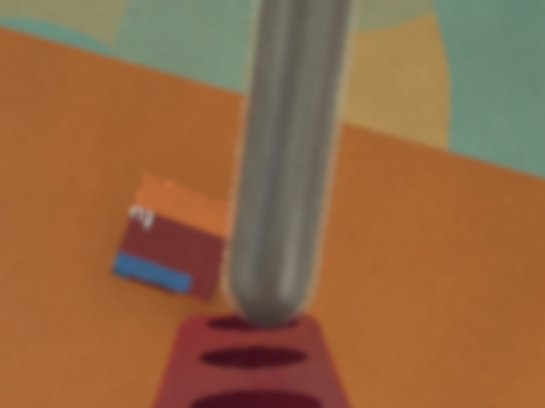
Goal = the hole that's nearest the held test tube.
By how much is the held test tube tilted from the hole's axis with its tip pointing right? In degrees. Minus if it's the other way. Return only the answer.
-9
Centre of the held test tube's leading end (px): [263, 325]
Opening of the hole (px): [254, 356]
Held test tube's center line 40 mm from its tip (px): [299, 57]
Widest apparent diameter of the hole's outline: 110 px
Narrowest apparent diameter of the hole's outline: 22 px
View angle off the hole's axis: 78°
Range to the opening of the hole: 17.2 cm
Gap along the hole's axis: 4.7 mm
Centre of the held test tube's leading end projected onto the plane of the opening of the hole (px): [263, 354]
